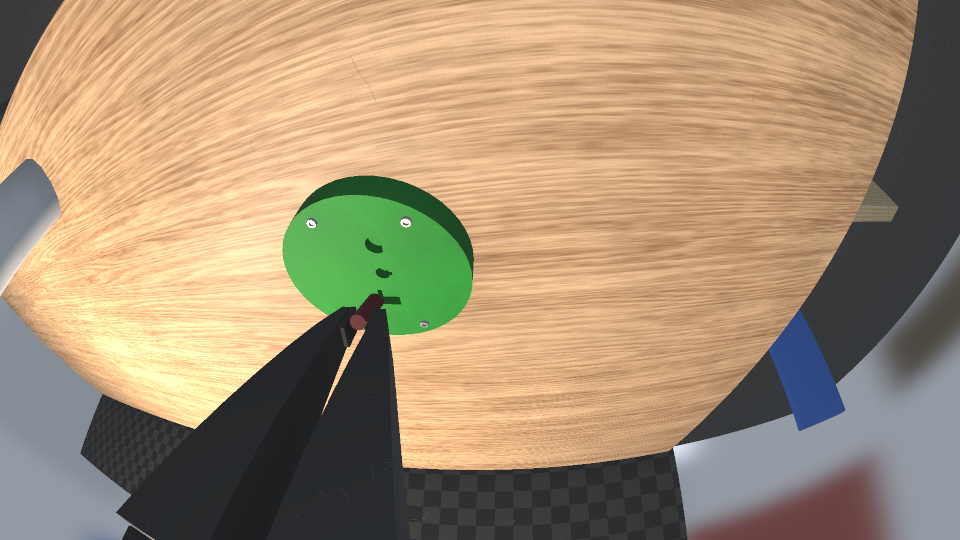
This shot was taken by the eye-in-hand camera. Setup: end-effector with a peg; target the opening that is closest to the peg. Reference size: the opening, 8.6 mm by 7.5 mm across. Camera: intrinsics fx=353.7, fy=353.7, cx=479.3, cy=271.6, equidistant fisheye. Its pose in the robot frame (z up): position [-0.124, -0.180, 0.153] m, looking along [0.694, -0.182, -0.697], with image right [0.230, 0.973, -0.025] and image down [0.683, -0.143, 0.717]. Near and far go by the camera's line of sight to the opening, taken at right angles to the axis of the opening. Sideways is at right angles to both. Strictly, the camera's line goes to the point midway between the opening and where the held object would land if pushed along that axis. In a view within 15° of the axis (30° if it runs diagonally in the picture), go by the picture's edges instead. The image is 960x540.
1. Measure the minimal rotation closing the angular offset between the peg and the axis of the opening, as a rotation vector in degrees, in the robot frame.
[6, 28, 0]
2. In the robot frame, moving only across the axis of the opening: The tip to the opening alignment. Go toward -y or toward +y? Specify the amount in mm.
0 mm
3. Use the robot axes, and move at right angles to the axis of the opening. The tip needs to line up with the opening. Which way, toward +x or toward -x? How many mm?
0 mm
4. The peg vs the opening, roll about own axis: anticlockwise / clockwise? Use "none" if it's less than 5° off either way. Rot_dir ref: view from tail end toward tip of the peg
none
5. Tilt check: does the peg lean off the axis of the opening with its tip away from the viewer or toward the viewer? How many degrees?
Away, 26°
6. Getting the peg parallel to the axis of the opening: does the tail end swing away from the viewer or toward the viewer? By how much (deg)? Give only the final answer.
Away, 26°
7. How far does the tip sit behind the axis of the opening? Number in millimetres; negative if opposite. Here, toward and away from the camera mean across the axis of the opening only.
0
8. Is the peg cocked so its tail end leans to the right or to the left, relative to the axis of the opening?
Left
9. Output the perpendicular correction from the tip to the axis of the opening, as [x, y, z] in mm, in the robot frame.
[0.0, 0.0, 0.0]
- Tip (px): (375, 300)
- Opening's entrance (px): (382, 273)
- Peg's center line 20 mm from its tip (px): (361, 318)
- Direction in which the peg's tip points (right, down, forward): [0.03, -0.30, 0.95]
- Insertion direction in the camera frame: [0.03, -0.72, 0.70]
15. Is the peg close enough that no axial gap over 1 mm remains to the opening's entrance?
No
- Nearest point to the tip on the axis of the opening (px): (375, 300)
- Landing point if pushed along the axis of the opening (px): (382, 273)
